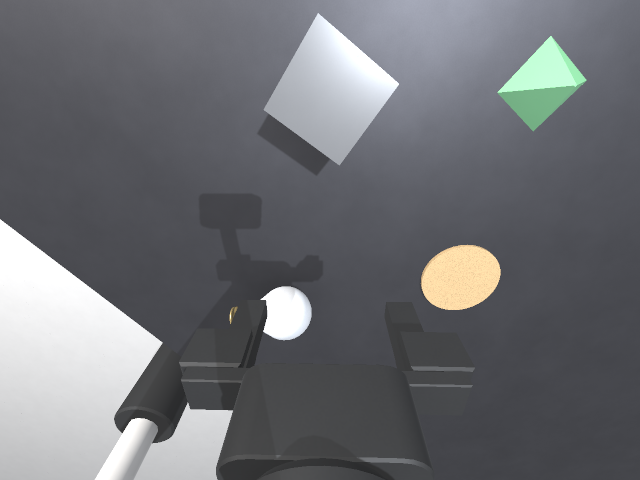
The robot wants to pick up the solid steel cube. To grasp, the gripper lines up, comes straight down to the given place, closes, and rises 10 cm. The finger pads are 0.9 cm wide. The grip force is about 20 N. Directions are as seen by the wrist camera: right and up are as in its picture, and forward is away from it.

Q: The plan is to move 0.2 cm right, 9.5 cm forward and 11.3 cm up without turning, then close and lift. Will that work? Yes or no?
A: No

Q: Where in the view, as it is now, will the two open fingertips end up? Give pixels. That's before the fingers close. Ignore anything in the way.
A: (291, 142) and (361, 142)

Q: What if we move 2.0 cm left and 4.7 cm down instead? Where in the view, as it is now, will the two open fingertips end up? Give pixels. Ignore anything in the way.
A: (226, 400) and (343, 403)

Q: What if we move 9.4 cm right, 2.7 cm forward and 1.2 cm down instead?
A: (436, 315) and (536, 316)
